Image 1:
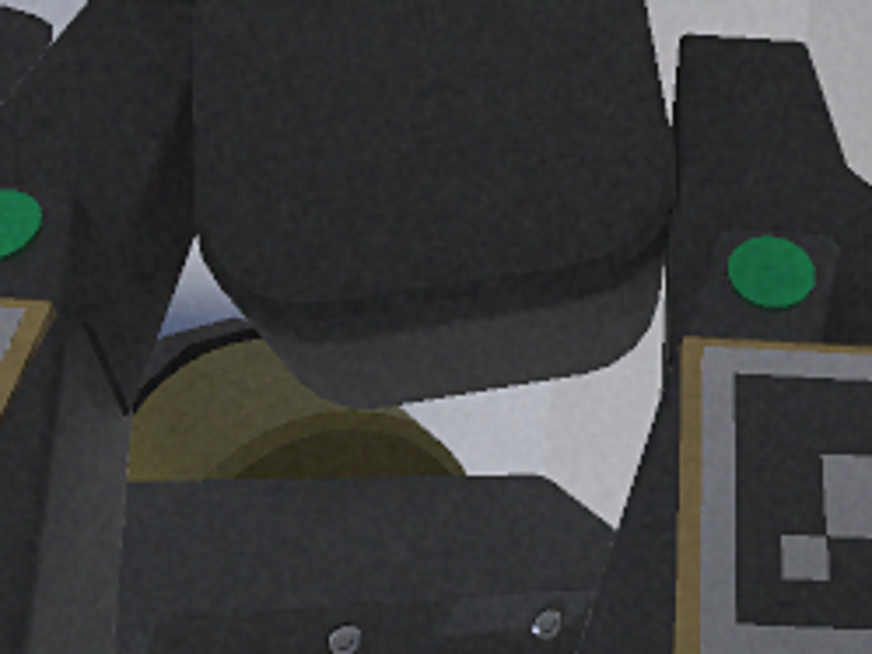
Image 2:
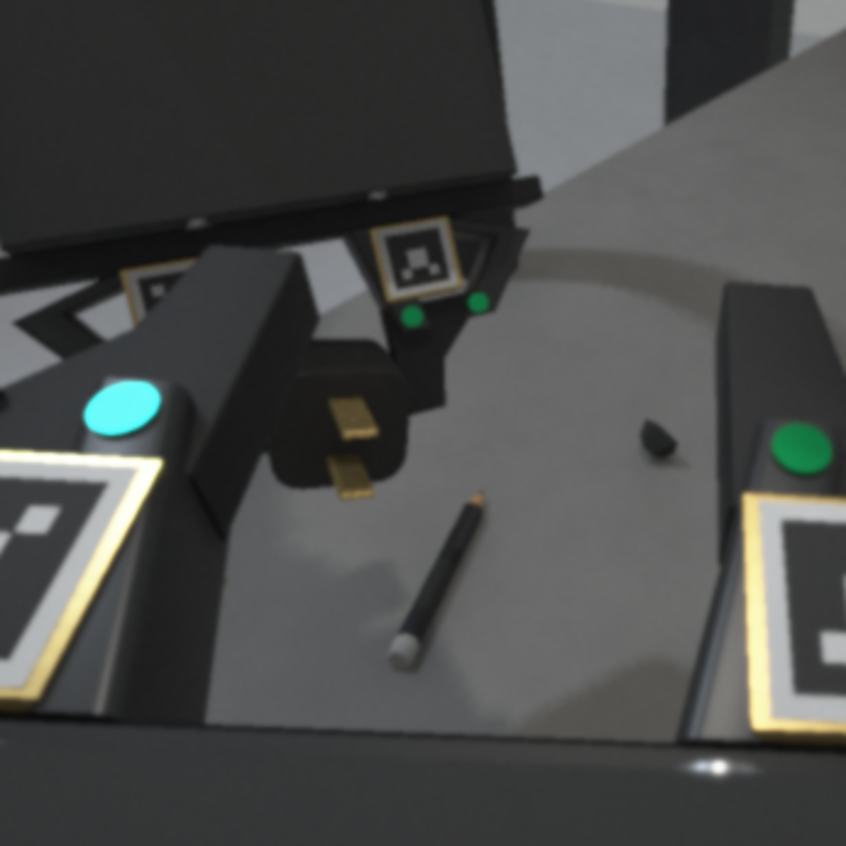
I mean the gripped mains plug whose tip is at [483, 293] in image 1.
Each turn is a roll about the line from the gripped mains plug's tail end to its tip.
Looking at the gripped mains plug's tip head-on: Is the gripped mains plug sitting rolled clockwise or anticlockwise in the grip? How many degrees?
Clockwise, 12.6°
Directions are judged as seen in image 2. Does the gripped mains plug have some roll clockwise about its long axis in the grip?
Yes
